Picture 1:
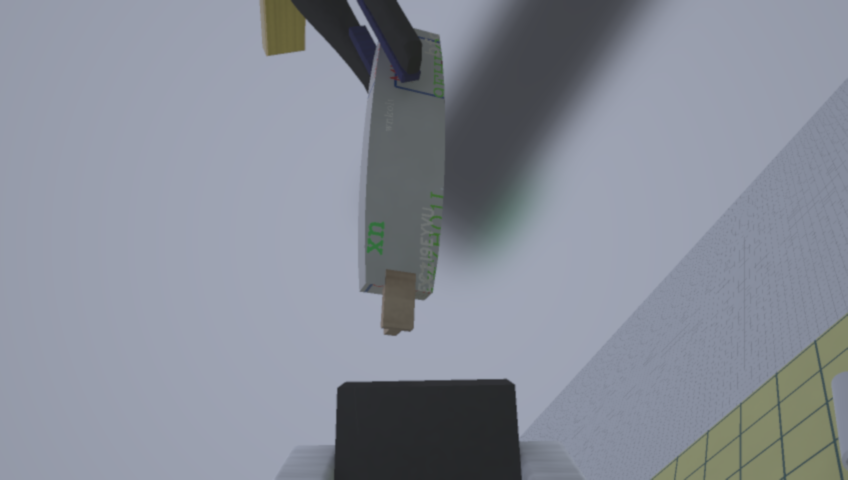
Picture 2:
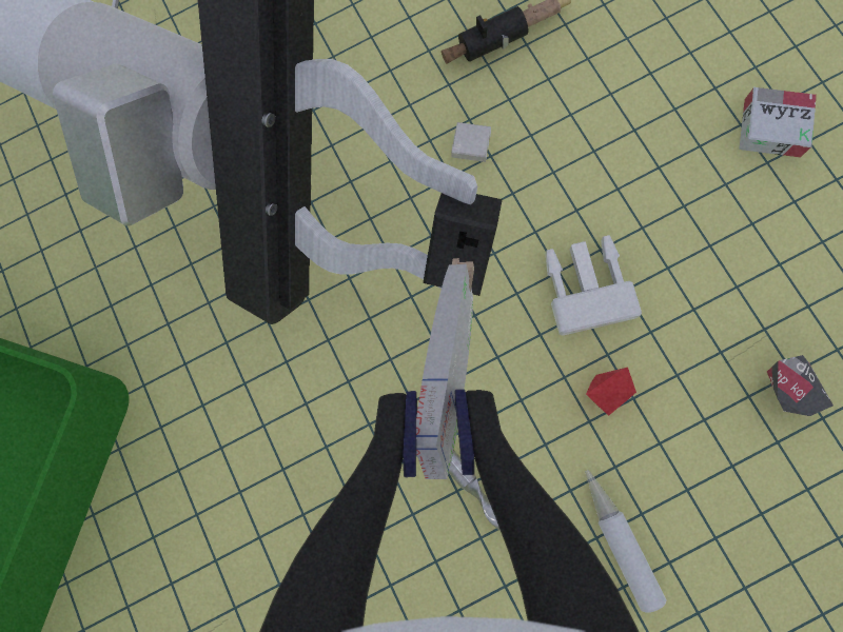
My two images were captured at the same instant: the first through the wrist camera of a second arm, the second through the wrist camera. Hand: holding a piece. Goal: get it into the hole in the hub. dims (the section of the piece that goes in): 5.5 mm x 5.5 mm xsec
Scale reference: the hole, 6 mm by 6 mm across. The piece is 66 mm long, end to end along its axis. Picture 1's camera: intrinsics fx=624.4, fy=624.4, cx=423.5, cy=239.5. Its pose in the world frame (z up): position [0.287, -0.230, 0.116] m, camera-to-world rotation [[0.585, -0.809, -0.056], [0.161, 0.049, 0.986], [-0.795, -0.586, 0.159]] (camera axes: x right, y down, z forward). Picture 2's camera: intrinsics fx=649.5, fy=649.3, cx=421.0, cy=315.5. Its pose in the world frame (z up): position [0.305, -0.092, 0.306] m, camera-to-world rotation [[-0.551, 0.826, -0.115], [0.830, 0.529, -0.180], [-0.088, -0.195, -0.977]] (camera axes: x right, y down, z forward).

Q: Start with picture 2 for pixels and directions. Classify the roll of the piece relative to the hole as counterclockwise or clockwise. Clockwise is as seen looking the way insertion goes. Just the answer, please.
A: counterclockwise
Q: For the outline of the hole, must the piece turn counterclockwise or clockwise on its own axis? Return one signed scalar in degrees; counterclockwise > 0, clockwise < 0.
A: -19
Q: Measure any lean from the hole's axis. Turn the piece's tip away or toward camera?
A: away
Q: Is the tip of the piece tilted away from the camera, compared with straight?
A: No
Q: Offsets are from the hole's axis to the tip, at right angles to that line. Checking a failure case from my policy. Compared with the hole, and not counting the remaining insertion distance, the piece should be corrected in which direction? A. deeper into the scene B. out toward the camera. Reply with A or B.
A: B
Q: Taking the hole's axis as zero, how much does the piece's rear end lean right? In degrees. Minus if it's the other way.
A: 3
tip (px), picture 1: (393, 331)
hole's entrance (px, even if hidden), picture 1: (386, 390)
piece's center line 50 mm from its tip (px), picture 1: (406, 95)
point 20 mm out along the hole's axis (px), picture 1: (387, 276)
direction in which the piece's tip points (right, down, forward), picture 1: [-0.03, 0.91, -0.41]
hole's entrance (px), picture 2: (468, 241)
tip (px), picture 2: (464, 265)
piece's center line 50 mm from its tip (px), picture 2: (440, 403)
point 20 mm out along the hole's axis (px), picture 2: (457, 282)
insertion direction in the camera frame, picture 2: [0.19, -0.64, 0.74]
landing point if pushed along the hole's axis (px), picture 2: (468, 245)
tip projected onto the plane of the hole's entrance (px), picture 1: (393, 391)
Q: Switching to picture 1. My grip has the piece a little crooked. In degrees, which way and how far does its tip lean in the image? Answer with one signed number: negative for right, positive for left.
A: 3°
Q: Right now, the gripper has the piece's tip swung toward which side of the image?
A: Left
